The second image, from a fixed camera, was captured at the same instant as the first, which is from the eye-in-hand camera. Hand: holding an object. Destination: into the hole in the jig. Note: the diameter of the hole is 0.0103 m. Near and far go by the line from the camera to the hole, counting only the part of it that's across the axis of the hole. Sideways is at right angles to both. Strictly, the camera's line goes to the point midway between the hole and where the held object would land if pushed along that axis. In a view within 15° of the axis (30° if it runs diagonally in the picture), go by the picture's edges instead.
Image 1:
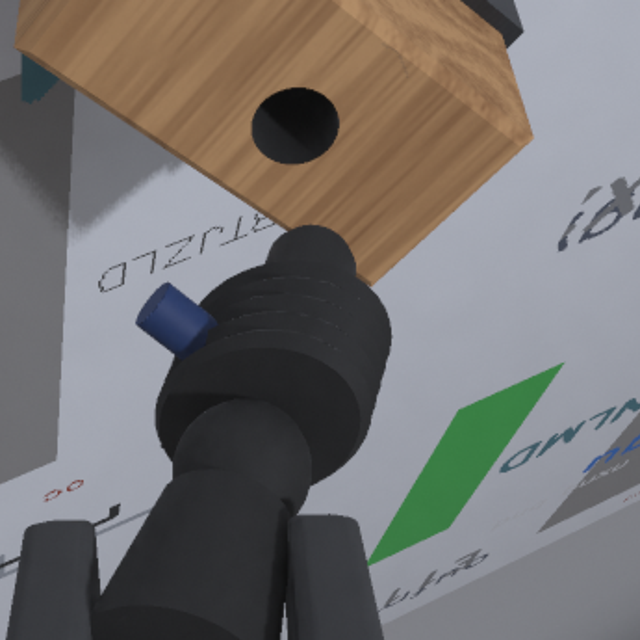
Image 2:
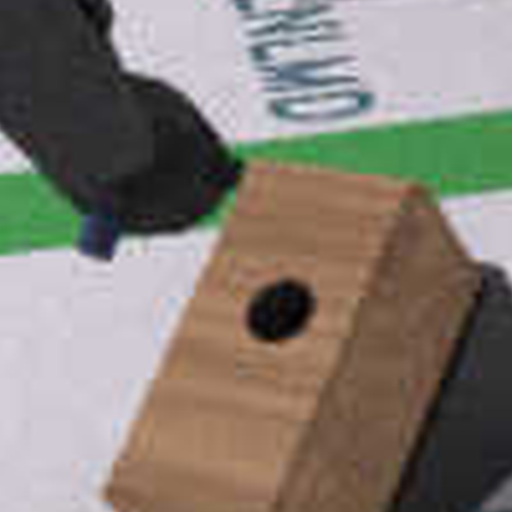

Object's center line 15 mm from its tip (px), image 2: [143, 167]
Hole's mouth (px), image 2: [280, 311]
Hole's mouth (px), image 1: [295, 126]
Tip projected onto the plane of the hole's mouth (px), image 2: [261, 319]
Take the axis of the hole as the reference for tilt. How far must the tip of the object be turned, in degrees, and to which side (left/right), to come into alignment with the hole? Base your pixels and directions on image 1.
16.0 degrees, left
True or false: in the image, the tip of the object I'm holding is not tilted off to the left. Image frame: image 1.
True
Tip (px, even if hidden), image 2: [178, 206]
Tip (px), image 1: [315, 254]
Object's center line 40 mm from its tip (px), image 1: [217, 542]
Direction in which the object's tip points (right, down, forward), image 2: [0.19, 0.32, 0.93]
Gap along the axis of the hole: 28.3 mm
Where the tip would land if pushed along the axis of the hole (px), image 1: [297, 104]
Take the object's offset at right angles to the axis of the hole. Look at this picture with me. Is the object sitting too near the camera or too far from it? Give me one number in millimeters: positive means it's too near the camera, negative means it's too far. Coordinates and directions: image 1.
+2.8 mm
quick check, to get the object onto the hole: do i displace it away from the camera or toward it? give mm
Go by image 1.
away from the camera, 2.8 mm
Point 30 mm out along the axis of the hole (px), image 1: [313, 287]
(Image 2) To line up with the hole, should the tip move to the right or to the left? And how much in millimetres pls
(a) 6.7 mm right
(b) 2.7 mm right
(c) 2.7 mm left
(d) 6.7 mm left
b
